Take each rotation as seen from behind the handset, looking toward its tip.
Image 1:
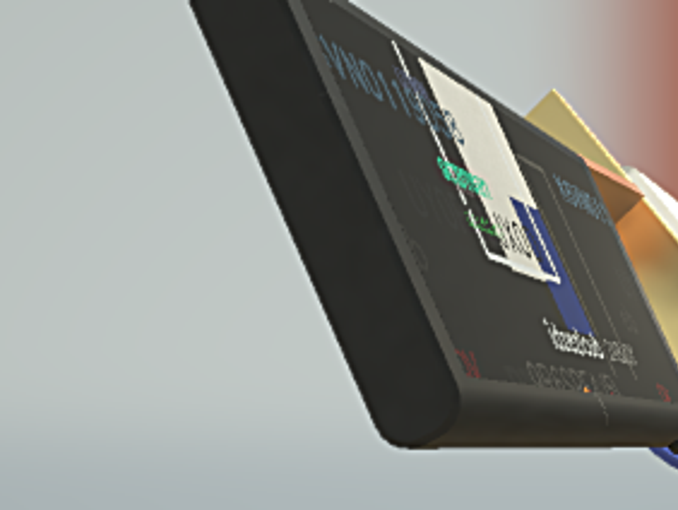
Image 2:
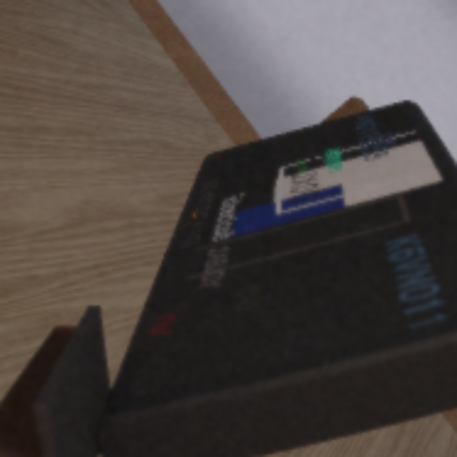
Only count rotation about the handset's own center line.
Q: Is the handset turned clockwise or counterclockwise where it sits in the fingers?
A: Counterclockwise
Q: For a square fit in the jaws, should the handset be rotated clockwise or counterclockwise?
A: Clockwise
